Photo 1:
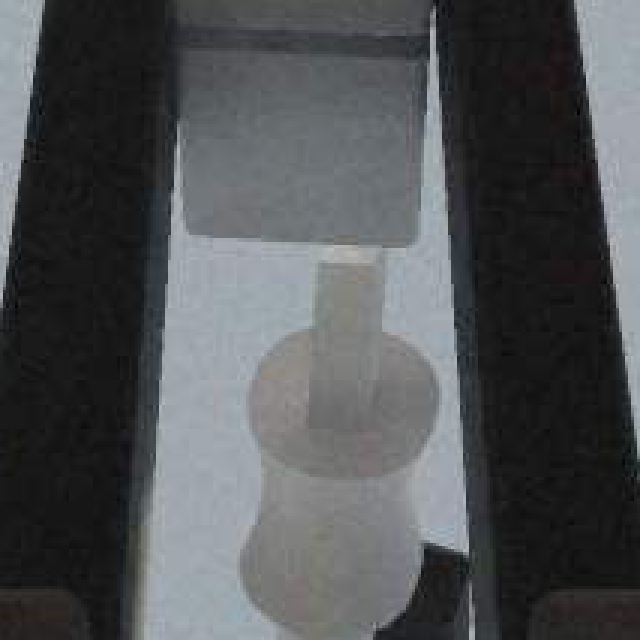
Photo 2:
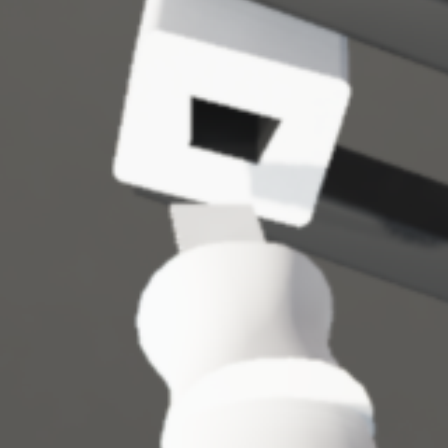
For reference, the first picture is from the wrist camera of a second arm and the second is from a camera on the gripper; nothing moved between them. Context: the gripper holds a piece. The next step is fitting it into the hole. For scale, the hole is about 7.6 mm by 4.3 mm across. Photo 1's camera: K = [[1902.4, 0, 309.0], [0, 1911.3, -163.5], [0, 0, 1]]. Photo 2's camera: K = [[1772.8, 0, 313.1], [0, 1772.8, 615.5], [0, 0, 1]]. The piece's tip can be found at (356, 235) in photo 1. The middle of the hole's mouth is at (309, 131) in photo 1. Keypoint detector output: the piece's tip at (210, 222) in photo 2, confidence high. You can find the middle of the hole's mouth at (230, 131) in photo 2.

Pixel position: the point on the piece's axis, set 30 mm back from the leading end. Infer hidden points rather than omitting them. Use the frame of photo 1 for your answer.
(331, 563)

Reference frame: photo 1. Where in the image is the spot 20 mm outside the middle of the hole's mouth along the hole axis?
(308, 336)

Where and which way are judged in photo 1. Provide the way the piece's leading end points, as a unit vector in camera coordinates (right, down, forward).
[0.05, -0.88, -0.47]

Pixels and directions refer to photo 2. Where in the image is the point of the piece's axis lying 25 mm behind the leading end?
(259, 403)

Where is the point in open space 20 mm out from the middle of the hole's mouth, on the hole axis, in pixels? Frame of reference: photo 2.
(219, 255)

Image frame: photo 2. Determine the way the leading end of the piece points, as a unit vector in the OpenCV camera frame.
[-0.18, -0.66, 0.73]

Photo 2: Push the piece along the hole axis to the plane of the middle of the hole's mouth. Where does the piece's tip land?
(215, 163)

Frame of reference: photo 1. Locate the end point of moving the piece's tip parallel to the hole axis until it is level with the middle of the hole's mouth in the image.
(359, 128)

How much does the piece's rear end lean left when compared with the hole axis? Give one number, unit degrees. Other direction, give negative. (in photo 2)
-11

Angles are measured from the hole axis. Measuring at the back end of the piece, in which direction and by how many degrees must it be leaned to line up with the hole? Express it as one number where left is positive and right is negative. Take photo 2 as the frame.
+11°

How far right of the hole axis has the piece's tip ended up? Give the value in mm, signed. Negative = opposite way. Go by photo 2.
-1.0

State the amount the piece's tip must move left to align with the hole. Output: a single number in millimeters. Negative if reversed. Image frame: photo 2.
-1.0

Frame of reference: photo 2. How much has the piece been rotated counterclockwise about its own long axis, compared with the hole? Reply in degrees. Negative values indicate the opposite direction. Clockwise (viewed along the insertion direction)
11

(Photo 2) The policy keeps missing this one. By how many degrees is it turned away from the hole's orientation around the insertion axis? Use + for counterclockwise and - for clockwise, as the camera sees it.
11°

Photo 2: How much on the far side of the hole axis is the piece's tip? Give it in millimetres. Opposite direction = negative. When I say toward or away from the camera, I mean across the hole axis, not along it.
3.0

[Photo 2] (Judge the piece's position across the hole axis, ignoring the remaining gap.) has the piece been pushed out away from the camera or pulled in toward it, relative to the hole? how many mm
pushed out away from the camera, 3.0 mm

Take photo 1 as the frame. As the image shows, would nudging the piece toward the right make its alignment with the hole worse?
Yes

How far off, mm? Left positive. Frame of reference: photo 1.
-3.1 mm
